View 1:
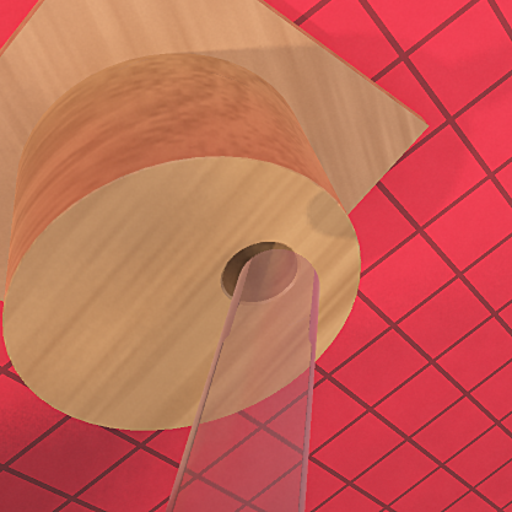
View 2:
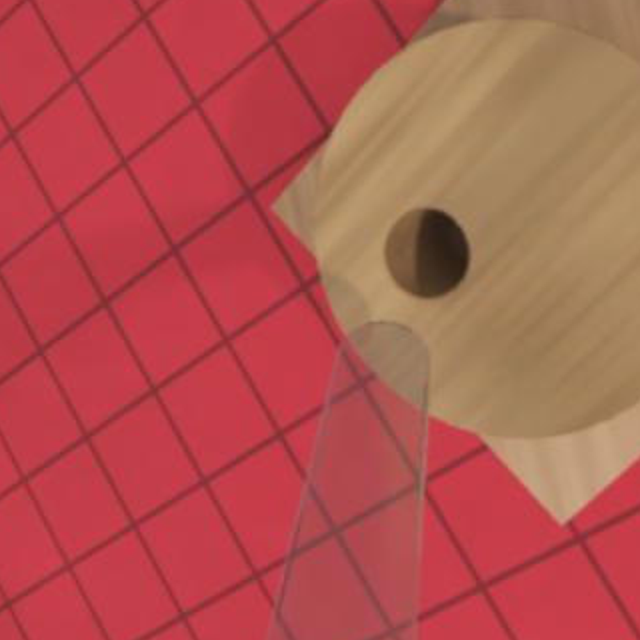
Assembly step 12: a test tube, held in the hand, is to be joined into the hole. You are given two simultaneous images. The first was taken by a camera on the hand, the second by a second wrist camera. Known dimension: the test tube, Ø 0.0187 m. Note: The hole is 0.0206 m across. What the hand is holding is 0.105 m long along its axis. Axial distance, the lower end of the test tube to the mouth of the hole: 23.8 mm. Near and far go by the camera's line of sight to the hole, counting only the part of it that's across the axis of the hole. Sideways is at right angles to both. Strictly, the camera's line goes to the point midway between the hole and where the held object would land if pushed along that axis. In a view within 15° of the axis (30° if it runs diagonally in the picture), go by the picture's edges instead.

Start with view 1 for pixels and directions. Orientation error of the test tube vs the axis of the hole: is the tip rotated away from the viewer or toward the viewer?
Away

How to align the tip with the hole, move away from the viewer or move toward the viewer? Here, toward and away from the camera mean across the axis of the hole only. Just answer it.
Away

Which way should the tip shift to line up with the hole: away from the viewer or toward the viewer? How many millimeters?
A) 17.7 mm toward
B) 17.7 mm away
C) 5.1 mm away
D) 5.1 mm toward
B

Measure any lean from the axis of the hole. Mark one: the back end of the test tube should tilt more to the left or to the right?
right

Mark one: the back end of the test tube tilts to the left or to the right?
left
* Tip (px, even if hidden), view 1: [279, 285]
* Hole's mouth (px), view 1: [261, 274]
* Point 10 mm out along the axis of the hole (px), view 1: [270, 300]
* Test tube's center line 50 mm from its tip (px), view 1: [251, 431]
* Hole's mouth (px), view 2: [425, 253]
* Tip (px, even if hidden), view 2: [384, 359]
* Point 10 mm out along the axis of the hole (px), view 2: [408, 259]
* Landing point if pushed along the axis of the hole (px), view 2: [426, 331]
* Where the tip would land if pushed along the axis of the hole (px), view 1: [256, 221]

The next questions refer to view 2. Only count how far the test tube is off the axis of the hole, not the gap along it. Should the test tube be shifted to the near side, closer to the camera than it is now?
Yes
